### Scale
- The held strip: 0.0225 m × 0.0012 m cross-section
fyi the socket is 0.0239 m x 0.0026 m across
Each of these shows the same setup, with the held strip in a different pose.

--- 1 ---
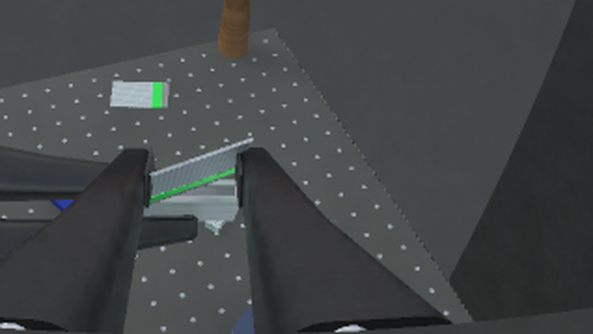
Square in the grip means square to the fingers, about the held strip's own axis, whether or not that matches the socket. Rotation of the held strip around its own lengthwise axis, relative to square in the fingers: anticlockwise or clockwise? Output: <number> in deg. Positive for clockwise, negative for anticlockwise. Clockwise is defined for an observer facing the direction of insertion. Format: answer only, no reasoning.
-20.7
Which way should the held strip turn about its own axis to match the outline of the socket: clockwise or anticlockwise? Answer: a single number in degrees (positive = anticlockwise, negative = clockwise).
-20.7
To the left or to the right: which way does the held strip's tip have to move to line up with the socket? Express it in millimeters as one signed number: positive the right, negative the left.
0.2
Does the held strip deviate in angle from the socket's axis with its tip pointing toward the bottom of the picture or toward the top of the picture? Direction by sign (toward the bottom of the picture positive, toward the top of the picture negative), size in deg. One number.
0.0
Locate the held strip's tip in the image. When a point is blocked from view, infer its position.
(189, 188)
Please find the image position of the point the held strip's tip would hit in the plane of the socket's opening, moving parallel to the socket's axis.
(189, 198)
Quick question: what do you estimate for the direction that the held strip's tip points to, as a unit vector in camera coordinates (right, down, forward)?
[-0.04, 0.39, 0.92]

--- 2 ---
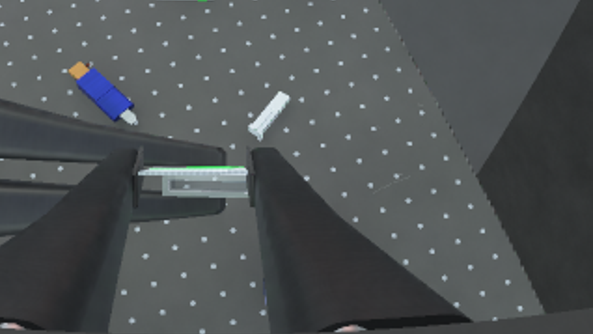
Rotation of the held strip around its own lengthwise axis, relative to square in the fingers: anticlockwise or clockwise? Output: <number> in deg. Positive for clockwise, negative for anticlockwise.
-0.3
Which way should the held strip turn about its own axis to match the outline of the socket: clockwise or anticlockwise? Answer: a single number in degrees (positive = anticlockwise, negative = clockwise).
-1.9
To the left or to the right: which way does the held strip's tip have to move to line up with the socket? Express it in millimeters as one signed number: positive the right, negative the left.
3.2
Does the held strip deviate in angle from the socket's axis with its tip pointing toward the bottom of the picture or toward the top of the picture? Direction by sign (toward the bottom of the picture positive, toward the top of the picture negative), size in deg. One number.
0.8
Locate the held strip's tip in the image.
(198, 169)
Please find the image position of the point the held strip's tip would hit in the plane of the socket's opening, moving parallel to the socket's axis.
(201, 167)
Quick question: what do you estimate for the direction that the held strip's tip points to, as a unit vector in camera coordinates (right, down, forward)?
[0.08, 0.17, 0.98]

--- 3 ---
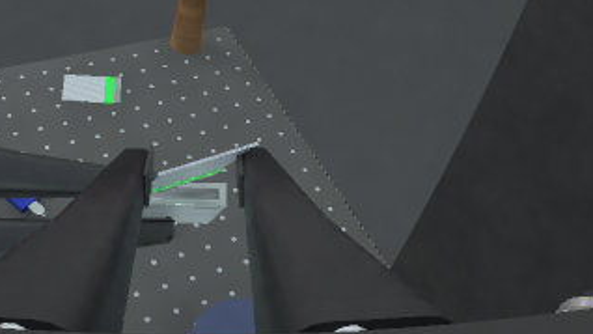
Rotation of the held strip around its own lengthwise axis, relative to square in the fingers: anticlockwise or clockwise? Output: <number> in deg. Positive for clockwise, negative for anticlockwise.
-19.6
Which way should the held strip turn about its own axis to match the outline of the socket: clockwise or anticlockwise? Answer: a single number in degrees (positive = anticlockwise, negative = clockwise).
-19.7
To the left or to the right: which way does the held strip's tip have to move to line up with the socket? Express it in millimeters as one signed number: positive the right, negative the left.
1.9
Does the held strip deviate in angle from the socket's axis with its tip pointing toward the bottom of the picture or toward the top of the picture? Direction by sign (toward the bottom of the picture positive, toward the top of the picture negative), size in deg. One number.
-0.6
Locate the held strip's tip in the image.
(170, 186)
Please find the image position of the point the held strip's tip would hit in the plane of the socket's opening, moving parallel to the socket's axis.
(167, 193)
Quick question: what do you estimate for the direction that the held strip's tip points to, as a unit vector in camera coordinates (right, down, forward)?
[-0.22, 0.36, 0.91]

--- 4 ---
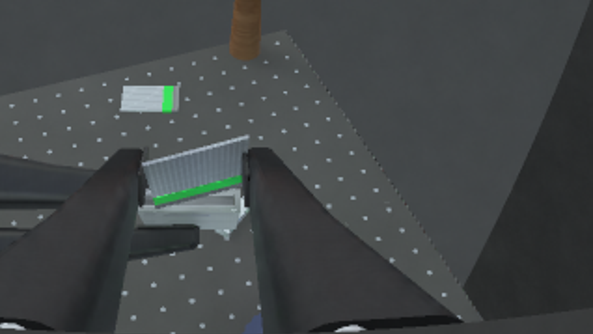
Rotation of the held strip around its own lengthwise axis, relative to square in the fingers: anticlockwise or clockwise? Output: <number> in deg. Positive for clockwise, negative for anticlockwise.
-15.2
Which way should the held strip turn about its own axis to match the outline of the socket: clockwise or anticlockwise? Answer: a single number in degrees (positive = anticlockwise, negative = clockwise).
-15.3
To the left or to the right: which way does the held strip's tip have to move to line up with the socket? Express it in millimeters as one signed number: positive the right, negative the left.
-3.0
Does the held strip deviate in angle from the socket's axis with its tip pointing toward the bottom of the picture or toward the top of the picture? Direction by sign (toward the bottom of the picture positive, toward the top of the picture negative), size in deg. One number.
5.1
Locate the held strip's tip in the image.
(199, 195)
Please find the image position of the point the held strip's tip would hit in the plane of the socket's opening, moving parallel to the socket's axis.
(200, 204)
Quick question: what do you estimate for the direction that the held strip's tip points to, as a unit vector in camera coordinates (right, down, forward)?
[0.07, 0.47, 0.88]

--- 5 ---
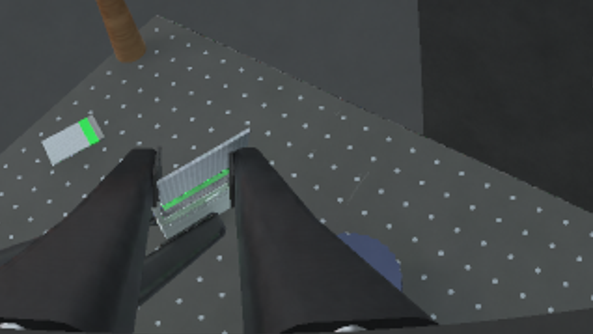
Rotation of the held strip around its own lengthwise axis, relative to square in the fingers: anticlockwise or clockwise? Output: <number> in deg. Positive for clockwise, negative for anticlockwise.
-30.6
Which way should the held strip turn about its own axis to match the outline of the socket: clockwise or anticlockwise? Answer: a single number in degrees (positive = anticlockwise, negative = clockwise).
0.0
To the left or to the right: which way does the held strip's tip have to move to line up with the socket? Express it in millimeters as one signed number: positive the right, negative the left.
-0.1
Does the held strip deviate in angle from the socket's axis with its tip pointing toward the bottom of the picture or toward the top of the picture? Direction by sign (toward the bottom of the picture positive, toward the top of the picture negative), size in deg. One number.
0.0
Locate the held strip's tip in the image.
(203, 188)
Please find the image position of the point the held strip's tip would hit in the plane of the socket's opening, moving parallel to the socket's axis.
(203, 190)
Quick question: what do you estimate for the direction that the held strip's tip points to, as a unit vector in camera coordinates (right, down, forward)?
[0.05, 0.39, 0.92]

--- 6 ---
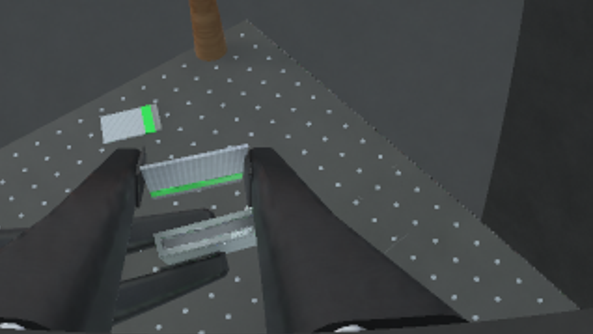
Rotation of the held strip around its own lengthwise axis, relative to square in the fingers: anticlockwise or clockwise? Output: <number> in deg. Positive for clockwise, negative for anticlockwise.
-12.1
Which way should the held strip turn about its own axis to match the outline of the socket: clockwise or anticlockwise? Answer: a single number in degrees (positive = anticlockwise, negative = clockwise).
2.5
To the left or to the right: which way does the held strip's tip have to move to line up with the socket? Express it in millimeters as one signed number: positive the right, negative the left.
3.0
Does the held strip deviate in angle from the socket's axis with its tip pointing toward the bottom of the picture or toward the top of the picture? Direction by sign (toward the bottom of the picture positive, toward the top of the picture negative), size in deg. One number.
0.4
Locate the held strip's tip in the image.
(196, 188)
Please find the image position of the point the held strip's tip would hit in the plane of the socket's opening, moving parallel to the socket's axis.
(197, 189)
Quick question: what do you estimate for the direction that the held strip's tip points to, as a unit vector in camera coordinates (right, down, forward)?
[0.05, 0.39, 0.92]
